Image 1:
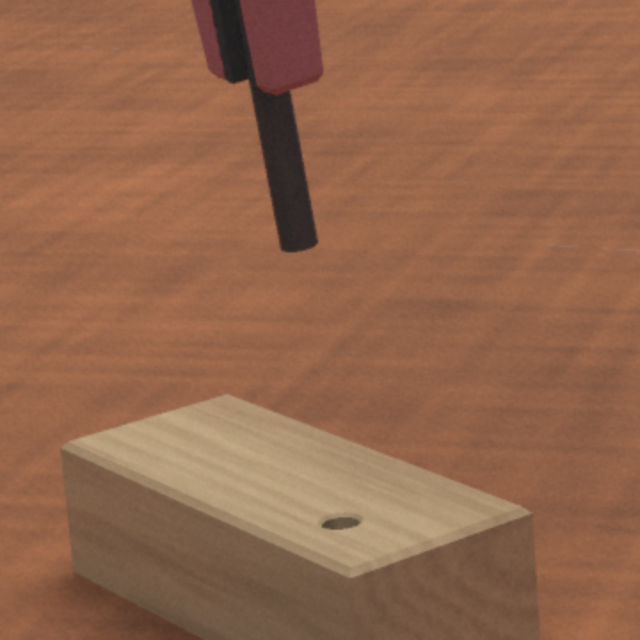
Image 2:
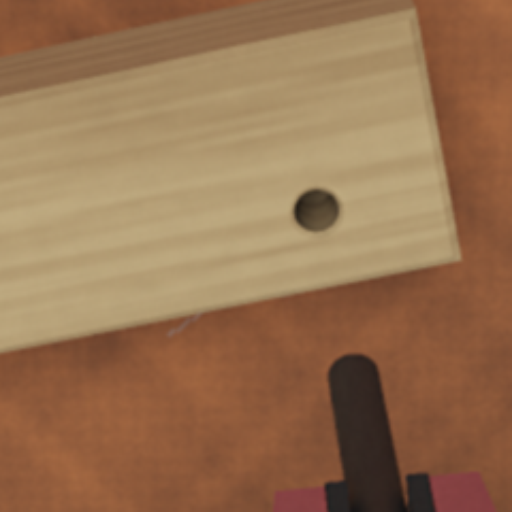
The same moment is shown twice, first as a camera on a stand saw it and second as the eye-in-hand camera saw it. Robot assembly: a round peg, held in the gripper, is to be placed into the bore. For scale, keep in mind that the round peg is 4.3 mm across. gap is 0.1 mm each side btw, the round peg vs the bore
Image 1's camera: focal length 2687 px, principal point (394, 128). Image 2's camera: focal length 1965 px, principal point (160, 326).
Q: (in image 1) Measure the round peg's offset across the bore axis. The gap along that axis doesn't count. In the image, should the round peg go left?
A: No
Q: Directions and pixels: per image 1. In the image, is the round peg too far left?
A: Yes
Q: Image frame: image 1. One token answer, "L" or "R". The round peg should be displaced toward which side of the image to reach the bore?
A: R
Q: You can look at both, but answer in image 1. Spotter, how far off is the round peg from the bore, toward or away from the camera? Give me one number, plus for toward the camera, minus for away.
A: +2.3 mm
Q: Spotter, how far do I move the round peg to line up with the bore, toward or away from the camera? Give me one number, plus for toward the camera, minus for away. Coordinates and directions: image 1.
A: -2.3 mm
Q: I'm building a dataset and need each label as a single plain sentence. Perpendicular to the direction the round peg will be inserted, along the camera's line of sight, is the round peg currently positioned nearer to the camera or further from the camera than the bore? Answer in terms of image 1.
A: It is positioned nearer to the camera.
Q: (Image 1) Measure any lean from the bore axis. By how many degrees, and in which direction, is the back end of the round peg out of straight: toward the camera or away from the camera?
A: 4°, toward the camera
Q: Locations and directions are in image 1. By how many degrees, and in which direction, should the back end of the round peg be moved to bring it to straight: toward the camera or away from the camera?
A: 4°, away from the camera
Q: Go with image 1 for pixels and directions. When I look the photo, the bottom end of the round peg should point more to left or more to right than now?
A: left
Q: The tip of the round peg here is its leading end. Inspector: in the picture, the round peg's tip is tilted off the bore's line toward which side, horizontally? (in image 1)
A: Right
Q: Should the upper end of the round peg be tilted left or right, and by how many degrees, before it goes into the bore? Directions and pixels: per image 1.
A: Right, 5 degrees
